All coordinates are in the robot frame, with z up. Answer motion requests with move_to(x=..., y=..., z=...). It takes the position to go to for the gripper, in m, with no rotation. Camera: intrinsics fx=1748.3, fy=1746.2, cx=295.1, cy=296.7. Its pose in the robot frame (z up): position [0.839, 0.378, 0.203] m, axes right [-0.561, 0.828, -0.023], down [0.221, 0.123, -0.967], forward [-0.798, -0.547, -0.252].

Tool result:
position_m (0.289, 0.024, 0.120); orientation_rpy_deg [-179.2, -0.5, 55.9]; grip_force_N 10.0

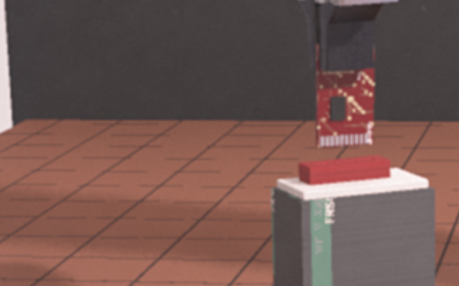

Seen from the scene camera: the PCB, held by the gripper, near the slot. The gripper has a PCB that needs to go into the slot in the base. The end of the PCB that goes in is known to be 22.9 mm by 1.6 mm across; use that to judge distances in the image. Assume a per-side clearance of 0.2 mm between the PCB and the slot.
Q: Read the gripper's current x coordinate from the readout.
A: 0.289 m
